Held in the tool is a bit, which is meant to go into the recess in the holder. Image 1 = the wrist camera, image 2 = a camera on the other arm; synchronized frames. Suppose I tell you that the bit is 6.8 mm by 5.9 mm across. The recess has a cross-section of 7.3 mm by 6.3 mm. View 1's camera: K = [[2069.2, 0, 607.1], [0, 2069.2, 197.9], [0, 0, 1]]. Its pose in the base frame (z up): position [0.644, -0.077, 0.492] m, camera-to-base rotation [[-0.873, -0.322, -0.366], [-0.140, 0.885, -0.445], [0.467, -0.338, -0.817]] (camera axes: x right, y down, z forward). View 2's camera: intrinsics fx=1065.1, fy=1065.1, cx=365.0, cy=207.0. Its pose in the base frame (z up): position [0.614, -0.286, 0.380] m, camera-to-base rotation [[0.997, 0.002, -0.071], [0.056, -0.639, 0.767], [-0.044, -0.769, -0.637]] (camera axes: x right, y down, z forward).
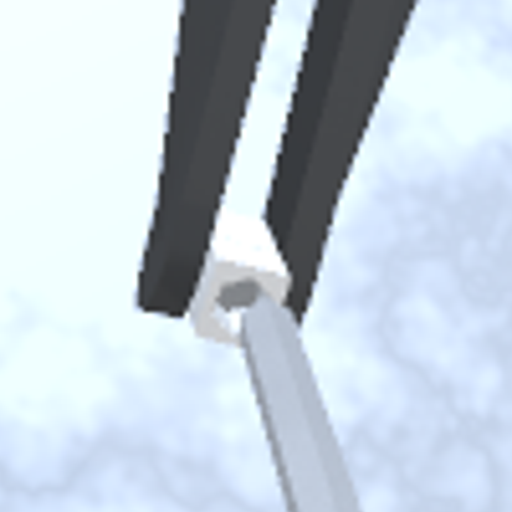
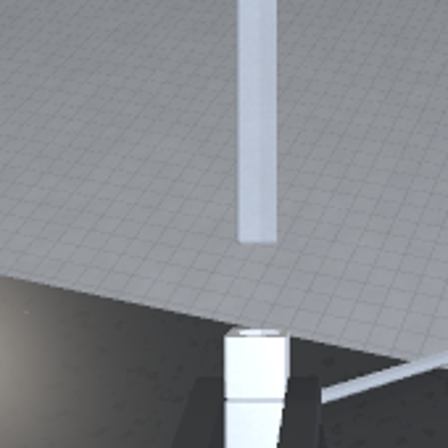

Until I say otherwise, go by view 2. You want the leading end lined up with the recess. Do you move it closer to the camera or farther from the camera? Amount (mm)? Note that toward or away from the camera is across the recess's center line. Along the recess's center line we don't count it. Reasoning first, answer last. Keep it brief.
View 2: leading end at (256, 243), recess at (258, 332)
View 1: leading end at (264, 323), recess at (242, 306)
Let g be the gap along the axis, d the offset away from view 2's camera, and s the offset to the right in view 2
s ≈ -0.3 mm
In view 2 it looks 13.5 mm out along the axis: 0.99 g + 0.14 d = 13.5
In view 1 it looks 2.7 mm out along the axis: 0.35 g + 0.81 d - 0.47 s = 2.7
Solving: g = 14.0 mm, d = -2.9 mm
Answer: farther, 2.9 mm
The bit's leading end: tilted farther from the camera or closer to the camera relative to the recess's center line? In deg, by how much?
closer, 2 degrees
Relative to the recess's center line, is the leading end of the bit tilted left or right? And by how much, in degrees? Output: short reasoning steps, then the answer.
Leading end at (256, 243)
30 mm back along its center line: (256, 48)
If it were straight, that would be at (255, 46)
The difference has a component of 0.5 px right
At about 6.57 px/mm, that's 0.5 / 6.57 = 0.1 mm
Its back end leans asin(0.1 / 30) = 0° that way
Answer: 0 degrees
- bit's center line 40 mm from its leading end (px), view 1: (312, 475)
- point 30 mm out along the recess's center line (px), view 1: (275, 396)
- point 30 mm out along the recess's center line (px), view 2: (257, 140)
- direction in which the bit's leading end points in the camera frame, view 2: [0.00, 1.00, -0.01]
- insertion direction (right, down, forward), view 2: [0.00, 1.00, 0.03]
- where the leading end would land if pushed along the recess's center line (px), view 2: (256, 335)
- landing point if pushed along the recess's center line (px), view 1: (249, 284)
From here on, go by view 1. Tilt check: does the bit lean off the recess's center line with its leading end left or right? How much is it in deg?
right, 1 degree
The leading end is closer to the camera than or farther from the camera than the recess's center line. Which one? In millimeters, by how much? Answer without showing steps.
closer, 2.4 mm
